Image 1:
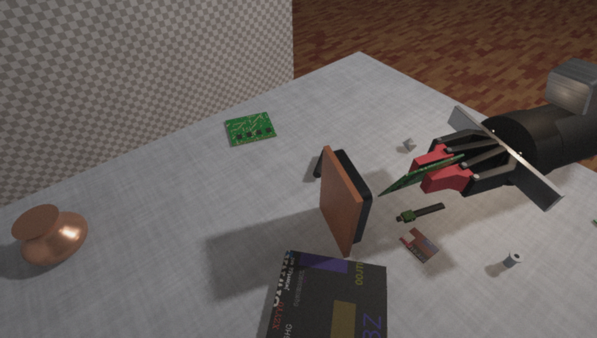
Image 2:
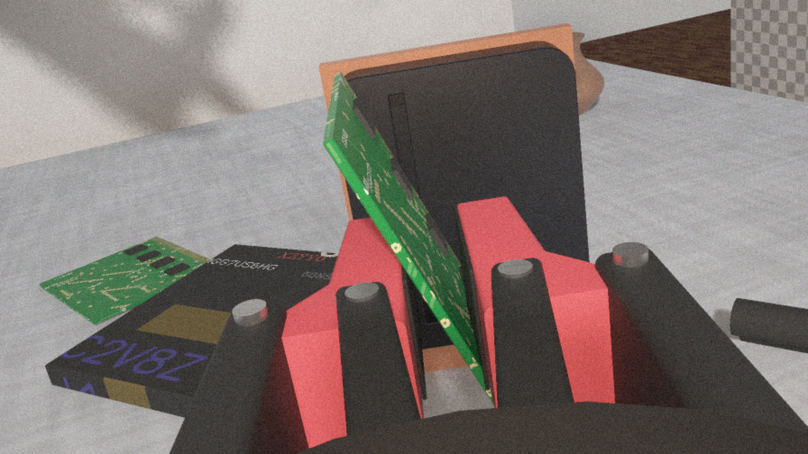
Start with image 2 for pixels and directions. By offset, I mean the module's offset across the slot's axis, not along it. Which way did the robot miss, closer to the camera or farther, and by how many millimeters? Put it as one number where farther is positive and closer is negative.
-16 mm
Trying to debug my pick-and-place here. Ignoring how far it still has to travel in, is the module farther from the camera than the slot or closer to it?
Closer
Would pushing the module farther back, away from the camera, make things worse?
No
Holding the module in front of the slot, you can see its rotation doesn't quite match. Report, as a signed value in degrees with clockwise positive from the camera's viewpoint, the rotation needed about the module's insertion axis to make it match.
+22 degrees
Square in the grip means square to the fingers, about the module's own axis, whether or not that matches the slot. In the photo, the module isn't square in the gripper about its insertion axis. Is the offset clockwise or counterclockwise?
Counterclockwise
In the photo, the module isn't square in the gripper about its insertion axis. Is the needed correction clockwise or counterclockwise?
Clockwise
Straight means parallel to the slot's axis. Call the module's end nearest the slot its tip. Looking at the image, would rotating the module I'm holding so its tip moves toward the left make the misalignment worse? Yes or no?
Yes
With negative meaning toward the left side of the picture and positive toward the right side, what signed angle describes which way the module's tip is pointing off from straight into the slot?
-2°
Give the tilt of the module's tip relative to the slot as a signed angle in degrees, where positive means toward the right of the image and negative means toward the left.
-2°
